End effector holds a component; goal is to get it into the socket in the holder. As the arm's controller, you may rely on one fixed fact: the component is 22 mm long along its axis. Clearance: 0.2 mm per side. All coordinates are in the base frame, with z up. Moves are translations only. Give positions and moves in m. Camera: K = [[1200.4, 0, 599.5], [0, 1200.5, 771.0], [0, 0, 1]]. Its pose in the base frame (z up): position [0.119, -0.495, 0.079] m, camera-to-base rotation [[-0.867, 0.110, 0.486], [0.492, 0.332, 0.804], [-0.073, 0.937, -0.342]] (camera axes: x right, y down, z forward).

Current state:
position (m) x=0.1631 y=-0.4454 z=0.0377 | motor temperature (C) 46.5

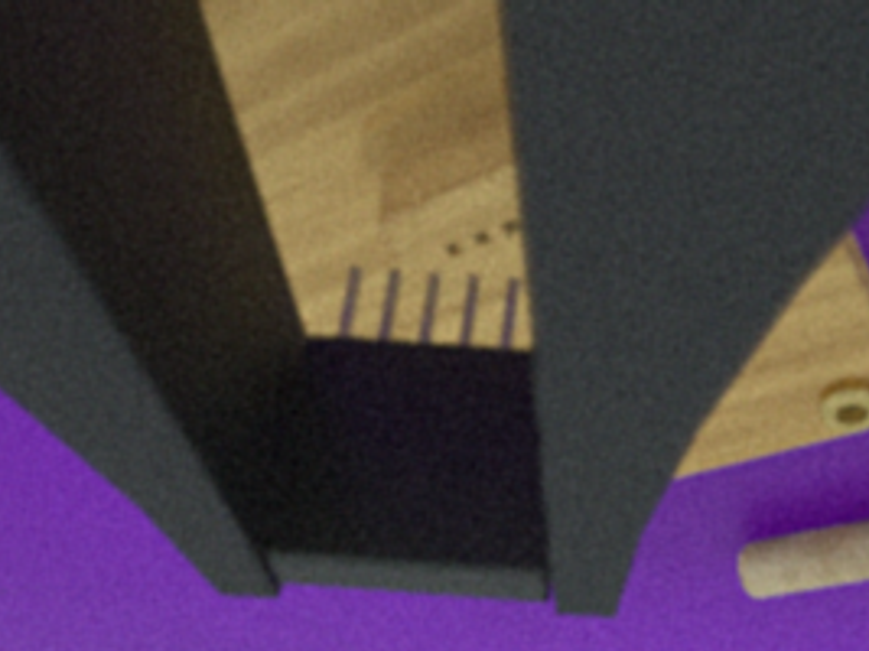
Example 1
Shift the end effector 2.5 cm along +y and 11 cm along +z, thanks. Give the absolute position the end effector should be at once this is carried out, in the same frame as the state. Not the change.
x=0.1631 y=-0.4204 z=0.1477

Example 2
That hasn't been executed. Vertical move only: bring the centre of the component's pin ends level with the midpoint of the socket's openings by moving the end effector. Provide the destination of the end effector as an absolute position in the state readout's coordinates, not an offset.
x=0.1631 y=-0.4454 z=0.0274
